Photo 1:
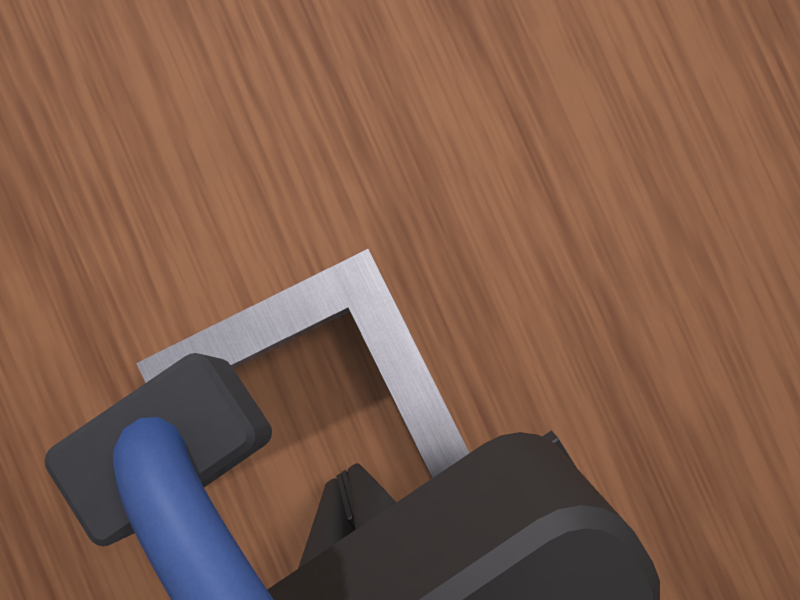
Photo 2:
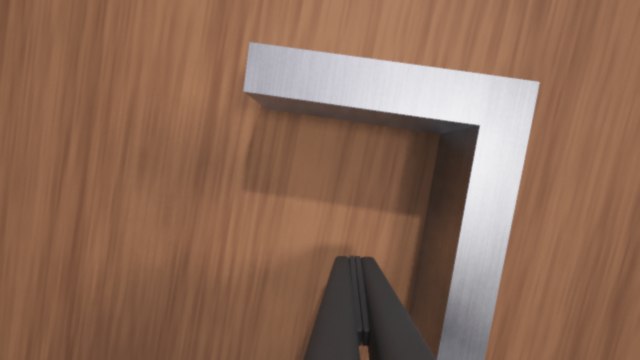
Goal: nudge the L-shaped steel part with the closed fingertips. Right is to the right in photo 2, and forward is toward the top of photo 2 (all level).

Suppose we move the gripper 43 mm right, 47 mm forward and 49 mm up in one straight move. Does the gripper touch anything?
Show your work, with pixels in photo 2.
Path of the gripper's tip: [354, 262] to [601, 117]
Height above the table: 15 mm to 64 mm
Nothing is in the way.
Answer: No.
